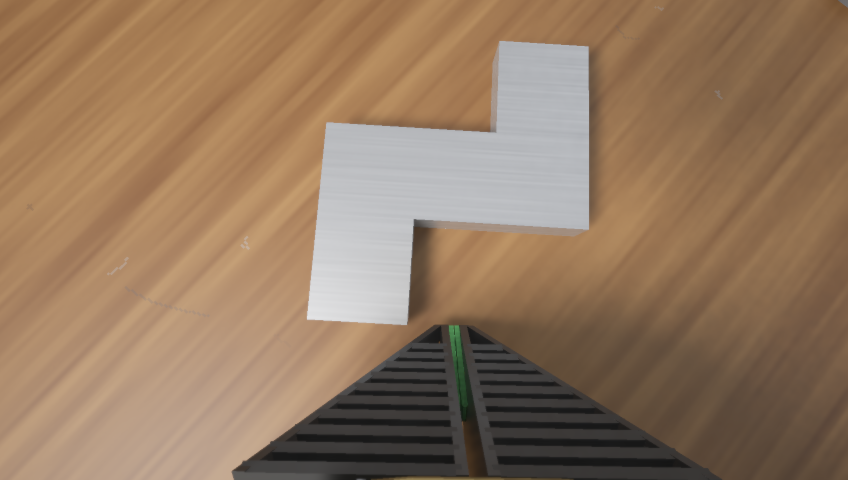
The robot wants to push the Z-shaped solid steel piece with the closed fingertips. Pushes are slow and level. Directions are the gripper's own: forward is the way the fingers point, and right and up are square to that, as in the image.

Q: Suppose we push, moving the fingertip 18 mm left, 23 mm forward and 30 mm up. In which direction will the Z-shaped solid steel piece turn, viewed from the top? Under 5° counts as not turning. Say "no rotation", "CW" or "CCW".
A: CW
